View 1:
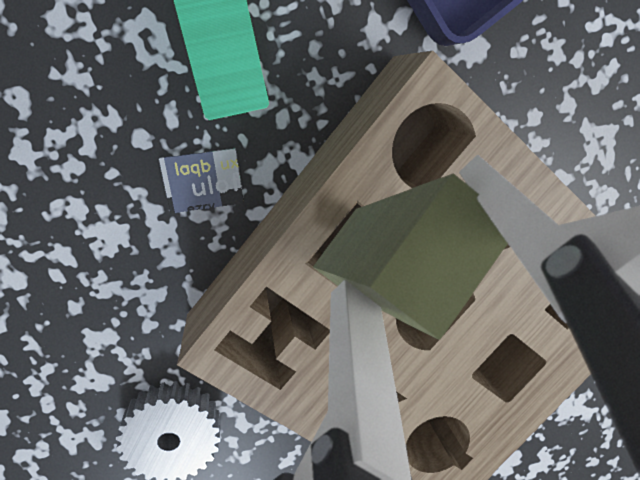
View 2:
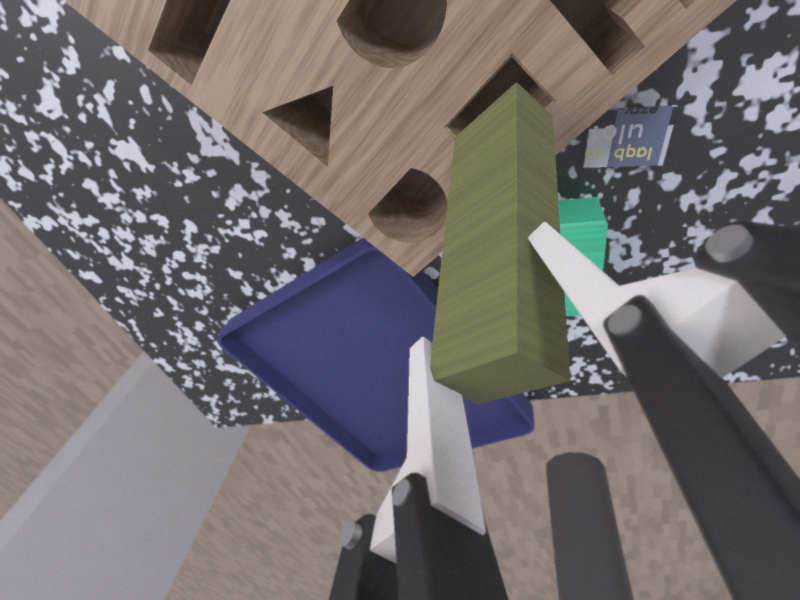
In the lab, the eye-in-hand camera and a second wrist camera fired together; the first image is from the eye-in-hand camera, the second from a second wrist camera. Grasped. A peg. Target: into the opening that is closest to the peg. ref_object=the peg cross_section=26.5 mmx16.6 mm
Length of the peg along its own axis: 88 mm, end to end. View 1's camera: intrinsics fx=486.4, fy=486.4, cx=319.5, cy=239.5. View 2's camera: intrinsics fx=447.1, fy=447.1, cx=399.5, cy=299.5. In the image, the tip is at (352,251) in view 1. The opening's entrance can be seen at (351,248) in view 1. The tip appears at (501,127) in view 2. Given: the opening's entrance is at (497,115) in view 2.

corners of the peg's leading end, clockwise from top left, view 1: (356,208), (391,236), (348,294), (312,267)
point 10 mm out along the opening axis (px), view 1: (357,257)
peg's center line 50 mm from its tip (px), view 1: (390,253)
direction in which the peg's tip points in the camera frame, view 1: [-0.13, 0.01, 0.99]
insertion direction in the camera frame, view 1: [-0.17, -0.31, 0.94]
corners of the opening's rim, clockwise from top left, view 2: (512,57), (552,101), (485,164), (446,127)
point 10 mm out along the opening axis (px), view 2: (497,124)
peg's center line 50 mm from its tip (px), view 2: (498,248)
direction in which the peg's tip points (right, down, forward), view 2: [0.13, -0.84, 0.52]
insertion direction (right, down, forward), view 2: [0.17, -0.63, 0.76]
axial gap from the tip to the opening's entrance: 7.6 mm
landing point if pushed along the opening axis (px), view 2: (501,119)
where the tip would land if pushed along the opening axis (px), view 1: (347,244)

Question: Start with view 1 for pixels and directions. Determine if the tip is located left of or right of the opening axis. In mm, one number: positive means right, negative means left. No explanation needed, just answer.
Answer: -1.4

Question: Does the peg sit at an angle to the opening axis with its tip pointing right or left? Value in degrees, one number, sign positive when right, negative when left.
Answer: 1.3

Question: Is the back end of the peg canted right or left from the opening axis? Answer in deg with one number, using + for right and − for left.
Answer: -1.3

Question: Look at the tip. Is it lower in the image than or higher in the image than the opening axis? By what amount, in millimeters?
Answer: higher, 1.4 mm

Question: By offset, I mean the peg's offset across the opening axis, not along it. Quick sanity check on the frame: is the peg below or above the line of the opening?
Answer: Above

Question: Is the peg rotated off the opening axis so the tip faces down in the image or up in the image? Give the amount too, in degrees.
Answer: down, 18.7°

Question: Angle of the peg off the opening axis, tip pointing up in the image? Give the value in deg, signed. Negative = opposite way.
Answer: -18.7
